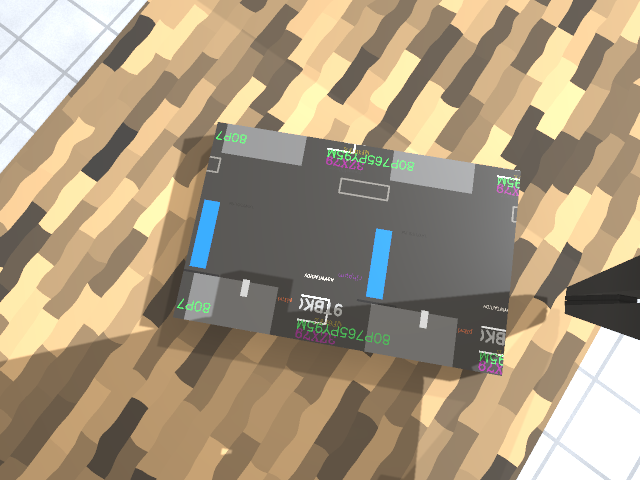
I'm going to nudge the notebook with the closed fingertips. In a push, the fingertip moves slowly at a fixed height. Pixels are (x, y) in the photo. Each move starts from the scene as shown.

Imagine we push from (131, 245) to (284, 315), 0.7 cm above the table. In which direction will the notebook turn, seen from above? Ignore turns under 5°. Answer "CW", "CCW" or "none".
CCW

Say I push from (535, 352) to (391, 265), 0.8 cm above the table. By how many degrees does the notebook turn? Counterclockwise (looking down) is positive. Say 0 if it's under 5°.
0

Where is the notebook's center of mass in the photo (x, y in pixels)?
(351, 244)

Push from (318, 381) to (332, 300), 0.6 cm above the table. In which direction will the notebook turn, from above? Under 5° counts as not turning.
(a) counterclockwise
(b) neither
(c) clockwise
b

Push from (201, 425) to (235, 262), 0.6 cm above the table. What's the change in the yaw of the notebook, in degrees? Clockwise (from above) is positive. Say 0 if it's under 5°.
17

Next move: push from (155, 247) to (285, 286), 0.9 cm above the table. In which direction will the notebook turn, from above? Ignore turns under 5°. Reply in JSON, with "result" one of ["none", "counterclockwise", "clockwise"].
{"result": "counterclockwise"}

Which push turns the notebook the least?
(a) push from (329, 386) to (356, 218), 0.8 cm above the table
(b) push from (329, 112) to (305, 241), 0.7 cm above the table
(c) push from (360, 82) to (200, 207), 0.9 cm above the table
(a)

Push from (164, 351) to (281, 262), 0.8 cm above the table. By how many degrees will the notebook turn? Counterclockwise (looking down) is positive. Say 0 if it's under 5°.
-18

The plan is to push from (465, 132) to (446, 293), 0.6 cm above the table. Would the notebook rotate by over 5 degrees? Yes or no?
Yes

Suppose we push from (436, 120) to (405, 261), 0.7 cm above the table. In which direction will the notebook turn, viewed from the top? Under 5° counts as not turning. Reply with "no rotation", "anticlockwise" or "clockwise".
clockwise
